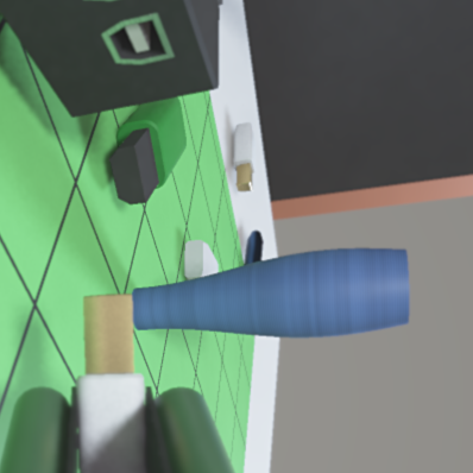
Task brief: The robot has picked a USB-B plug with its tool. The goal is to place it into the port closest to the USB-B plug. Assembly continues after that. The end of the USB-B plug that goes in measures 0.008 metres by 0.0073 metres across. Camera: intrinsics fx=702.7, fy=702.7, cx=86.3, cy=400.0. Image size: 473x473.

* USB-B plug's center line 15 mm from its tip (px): (109, 394)
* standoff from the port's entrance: 44 mm
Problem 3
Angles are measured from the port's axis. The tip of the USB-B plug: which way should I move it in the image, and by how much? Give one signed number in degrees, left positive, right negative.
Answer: -3.8°
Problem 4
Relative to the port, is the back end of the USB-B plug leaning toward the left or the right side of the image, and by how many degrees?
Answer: Toward the right side, 3.8 degrees
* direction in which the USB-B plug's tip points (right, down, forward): [-0.03, -1.00, -0.01]
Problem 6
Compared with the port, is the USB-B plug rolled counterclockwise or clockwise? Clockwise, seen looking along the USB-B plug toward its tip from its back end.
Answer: clockwise
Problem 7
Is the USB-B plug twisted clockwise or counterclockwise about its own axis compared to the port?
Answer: clockwise
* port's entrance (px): (137, 42)
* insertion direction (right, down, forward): [0.05, -0.98, 0.20]
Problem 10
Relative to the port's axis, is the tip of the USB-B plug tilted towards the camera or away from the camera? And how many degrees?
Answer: 12.4° towards
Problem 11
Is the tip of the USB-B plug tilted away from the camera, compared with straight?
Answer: No
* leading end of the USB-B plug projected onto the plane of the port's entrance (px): (117, 47)
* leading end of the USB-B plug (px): (106, 297)
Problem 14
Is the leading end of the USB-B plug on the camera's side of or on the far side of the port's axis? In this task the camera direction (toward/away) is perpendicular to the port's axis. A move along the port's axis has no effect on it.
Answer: far side
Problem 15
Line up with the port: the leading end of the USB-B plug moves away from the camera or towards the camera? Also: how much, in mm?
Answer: 1 mm towards
